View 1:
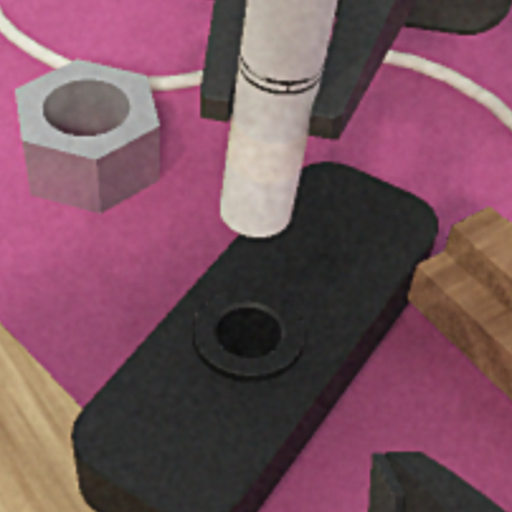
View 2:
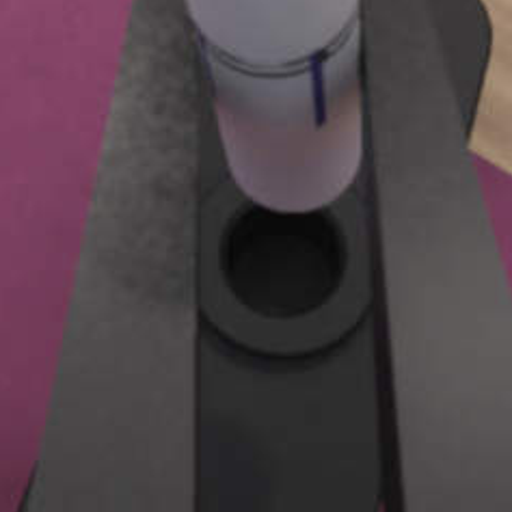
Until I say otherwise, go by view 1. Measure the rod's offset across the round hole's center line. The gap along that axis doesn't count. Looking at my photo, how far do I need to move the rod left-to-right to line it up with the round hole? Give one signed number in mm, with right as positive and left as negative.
+1.1 mm

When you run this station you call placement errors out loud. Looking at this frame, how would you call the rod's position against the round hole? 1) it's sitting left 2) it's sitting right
1

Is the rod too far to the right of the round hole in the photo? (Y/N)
N

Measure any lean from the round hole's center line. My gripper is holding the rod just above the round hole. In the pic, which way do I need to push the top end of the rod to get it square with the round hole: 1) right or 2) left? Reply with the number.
2

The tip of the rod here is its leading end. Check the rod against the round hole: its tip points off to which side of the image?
Left
